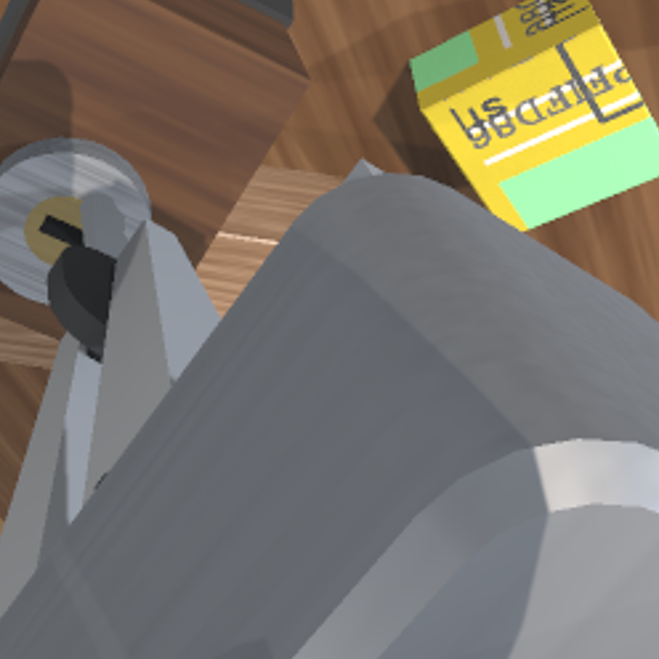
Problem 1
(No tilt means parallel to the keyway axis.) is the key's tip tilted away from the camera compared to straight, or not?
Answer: yes
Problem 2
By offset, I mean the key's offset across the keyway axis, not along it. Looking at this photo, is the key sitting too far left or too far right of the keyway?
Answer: It's sitting too far right.
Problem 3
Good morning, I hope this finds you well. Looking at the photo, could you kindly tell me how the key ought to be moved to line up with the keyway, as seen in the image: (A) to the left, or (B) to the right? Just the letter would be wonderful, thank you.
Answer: A
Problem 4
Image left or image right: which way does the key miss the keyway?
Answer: Image right
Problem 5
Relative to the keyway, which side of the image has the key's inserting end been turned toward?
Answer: Left
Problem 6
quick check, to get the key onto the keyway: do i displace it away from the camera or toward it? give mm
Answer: away from the camera, 6 mm
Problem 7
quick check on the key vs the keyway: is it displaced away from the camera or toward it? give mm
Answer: toward the camera, 6 mm
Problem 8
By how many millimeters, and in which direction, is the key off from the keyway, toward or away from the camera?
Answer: 6 mm toward the camera
